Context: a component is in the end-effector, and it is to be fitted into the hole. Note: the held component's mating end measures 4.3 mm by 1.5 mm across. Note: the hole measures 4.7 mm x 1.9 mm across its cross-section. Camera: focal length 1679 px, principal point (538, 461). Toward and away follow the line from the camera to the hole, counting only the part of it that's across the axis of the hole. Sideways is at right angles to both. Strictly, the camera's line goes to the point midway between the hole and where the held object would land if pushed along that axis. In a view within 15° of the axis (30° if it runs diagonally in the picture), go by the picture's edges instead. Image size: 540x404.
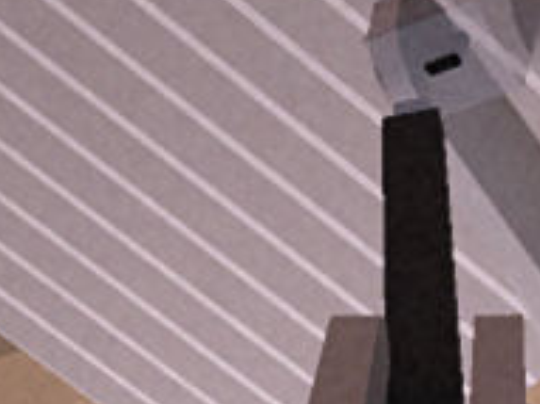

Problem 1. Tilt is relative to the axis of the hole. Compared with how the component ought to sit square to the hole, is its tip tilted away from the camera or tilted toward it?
Away from the camera
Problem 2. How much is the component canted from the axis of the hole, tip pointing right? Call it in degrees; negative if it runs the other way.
-10
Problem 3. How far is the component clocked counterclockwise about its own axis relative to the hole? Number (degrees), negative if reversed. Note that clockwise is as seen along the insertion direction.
-18
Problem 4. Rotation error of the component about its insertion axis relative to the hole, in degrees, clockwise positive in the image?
+18
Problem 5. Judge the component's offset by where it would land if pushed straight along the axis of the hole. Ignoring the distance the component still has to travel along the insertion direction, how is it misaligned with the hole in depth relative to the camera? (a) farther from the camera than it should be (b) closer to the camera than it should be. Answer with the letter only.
a
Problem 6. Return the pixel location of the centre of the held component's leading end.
(412, 105)
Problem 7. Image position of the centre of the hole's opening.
(442, 64)
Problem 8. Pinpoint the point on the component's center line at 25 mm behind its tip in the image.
(417, 216)
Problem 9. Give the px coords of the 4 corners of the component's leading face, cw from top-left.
(392, 102), (429, 95), (432, 107), (395, 114)
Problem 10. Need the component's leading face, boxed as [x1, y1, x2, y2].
[392, 95, 432, 114]
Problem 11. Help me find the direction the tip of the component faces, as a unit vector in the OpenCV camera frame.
[-0.08, -0.63, 0.78]
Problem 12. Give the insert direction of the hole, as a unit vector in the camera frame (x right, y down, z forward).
[0.16, -0.70, 0.70]
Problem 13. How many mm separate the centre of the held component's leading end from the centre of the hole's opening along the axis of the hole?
7.2 mm
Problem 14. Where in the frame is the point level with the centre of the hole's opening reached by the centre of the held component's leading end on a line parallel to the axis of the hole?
(425, 71)
